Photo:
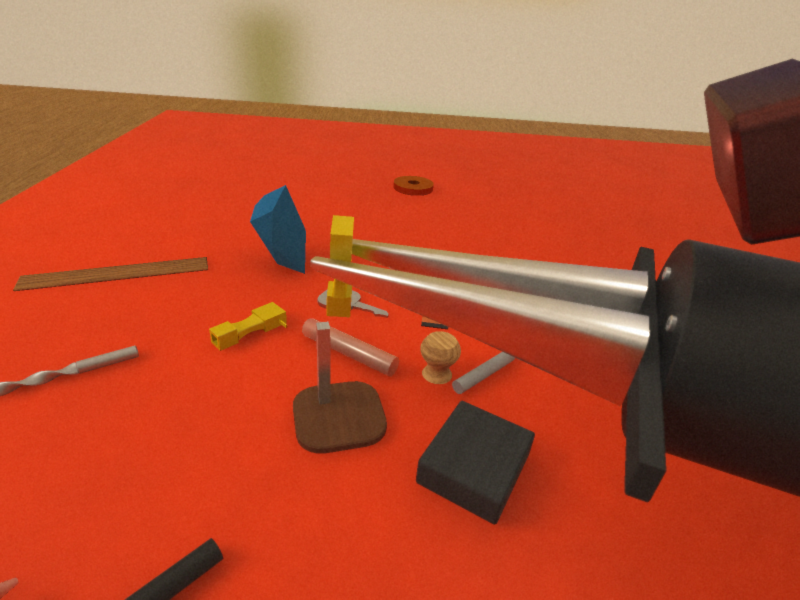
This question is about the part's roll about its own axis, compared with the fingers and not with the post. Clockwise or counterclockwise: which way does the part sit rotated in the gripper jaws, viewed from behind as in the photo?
Counterclockwise
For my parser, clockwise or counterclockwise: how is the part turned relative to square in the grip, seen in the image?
counterclockwise
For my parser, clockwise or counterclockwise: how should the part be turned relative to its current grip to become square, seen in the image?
clockwise
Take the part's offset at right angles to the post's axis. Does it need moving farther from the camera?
No.
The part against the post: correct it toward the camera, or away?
toward the camera
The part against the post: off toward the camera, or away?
away
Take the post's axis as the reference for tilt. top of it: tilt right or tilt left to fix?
left
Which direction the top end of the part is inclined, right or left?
It is inclined to the right.
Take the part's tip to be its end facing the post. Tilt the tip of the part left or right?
Right
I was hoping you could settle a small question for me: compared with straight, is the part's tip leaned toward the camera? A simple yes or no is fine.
No
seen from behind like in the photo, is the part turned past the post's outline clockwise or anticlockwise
clockwise
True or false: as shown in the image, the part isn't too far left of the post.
True
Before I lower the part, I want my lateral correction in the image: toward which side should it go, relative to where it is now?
The left.
